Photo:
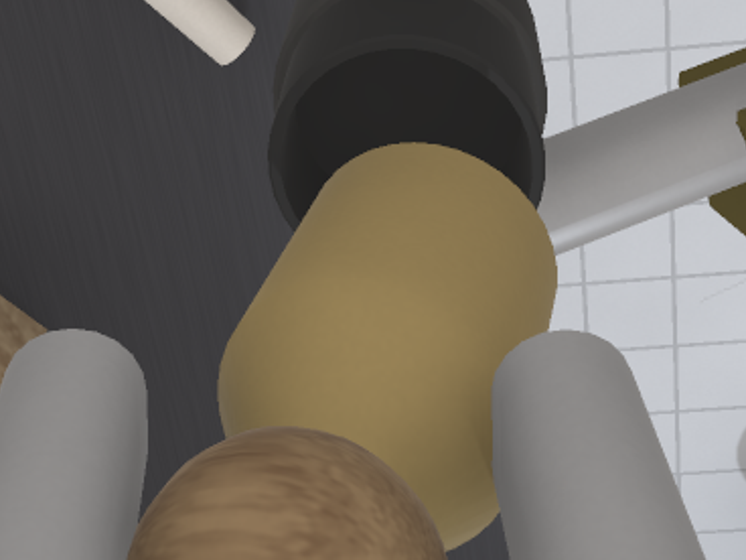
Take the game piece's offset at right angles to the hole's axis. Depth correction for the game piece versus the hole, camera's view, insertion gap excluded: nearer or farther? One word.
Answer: nearer
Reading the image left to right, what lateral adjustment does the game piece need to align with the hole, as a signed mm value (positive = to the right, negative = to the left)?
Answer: -3.0 mm
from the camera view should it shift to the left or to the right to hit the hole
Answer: to the left
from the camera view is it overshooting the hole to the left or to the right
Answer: to the right
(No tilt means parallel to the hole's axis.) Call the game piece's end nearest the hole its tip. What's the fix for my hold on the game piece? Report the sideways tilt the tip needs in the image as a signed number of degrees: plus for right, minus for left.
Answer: -11°
